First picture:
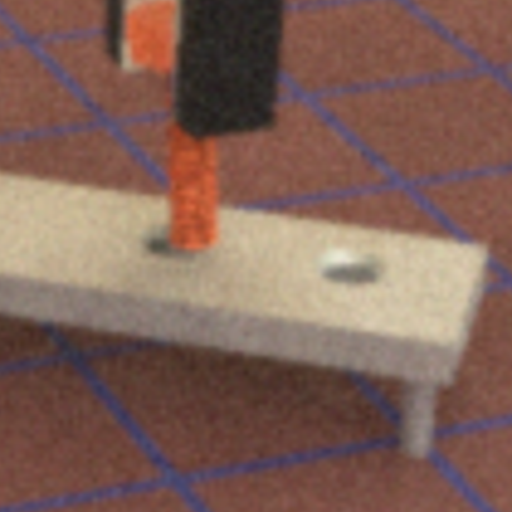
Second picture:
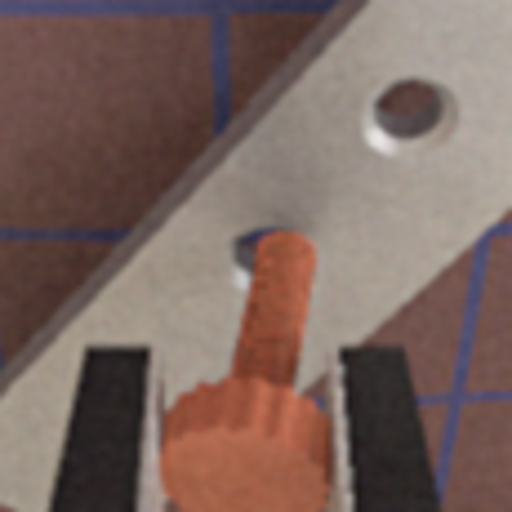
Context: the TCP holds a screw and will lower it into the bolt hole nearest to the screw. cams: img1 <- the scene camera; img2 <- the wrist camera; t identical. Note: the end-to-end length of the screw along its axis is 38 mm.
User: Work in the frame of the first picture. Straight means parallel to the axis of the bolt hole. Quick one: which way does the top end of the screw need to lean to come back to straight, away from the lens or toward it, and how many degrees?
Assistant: Toward the lens, 8°
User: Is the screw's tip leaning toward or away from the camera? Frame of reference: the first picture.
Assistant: It's leaning toward the camera.
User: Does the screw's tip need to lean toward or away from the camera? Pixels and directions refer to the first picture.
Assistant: It needs to lean away from the camera.
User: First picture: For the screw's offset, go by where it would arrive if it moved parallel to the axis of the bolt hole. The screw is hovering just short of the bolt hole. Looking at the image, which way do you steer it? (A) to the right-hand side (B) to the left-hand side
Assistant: B
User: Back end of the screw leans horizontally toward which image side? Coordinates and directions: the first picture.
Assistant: Left
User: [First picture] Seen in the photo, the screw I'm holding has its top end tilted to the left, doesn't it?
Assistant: Yes
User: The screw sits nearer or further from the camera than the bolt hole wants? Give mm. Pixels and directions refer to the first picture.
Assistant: Nearer, 1.6 mm.
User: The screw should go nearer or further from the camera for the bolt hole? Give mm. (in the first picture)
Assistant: Further, 1.6 mm.
